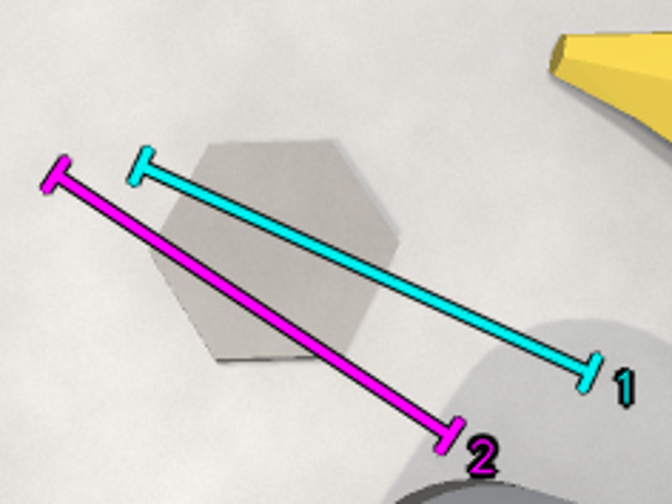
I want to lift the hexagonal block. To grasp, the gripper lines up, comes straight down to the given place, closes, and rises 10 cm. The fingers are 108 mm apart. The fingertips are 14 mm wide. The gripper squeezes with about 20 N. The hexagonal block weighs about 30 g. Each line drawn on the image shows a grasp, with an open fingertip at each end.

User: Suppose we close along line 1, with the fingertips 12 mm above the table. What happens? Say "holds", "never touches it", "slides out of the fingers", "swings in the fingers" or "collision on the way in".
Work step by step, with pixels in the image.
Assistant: Open fingertips: (140, 166) and (590, 373)
Way in: clear.
The fingers overlap it by 6 mm from their tips.
Width at the pads: 46 mm
Once gripped, the pads press on it head-on.
Weight: about 30 g
Center of mass: (272, 254), 5 mm horizontally from the middle of where it's gripped
The pads can hold that.
Answer: holds
